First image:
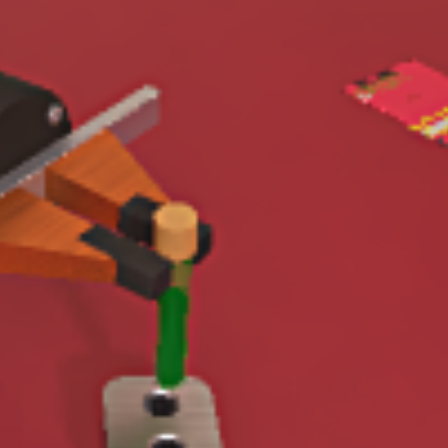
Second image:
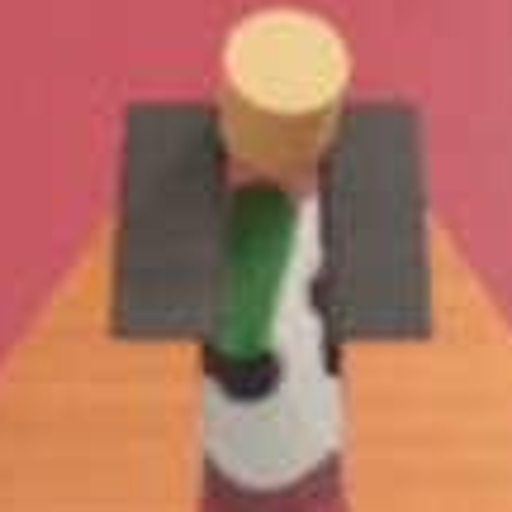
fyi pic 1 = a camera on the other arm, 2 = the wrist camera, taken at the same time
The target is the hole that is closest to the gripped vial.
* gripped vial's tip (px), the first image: (170, 380)
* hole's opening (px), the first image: (161, 403)
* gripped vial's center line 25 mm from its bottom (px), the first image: (172, 318)
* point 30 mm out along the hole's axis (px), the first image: (169, 325)
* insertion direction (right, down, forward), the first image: [-0.01, 0.72, 0.69]
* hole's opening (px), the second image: (245, 366)
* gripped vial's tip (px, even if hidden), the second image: (241, 328)
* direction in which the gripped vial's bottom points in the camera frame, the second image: [-0.10, 0.49, 0.86]
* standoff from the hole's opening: 10 mm
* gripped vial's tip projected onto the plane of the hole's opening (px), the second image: (242, 354)
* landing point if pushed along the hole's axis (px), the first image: (167, 405)
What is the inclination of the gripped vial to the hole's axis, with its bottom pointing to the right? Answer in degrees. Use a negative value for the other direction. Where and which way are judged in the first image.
+3
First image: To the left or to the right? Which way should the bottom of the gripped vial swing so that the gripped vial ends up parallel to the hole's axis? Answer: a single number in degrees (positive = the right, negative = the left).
-3
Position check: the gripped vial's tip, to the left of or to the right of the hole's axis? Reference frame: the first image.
right
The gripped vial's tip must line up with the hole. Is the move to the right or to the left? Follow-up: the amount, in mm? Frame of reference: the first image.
2 mm left
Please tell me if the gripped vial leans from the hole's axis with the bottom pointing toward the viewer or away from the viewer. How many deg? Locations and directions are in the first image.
4° away
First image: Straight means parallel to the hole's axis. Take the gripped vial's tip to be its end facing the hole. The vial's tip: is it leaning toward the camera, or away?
away
